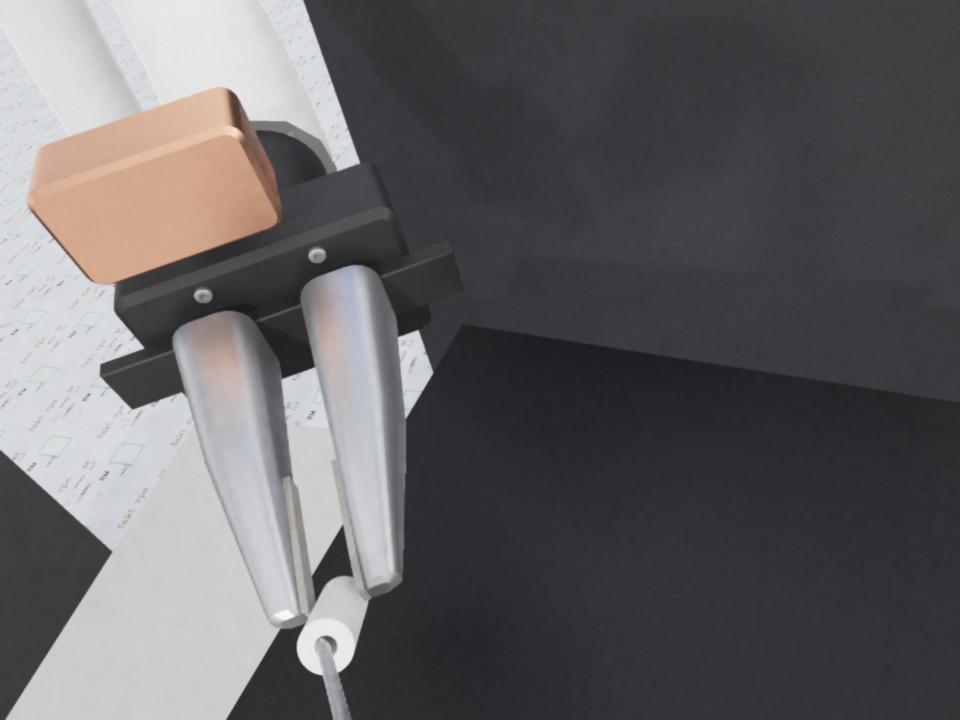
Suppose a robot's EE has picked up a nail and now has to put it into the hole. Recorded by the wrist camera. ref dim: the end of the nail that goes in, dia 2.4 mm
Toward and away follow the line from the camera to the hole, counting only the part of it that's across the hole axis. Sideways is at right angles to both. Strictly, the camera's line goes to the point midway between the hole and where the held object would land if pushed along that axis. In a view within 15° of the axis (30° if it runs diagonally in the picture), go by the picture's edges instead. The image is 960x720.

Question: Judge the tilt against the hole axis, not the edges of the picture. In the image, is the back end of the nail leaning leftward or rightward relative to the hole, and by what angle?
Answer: Rightward, 15°
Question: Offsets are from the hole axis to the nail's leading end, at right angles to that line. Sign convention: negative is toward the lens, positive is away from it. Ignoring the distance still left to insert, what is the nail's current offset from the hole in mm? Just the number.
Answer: -3
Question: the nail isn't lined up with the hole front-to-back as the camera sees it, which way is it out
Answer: forward, toward the camera
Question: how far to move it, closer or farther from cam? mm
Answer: farther, 3 mm
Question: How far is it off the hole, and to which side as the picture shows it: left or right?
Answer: 1 mm to the left
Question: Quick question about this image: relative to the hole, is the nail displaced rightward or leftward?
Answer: It's displaced leftward.
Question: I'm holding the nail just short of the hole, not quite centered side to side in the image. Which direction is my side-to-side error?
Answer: Leftward.
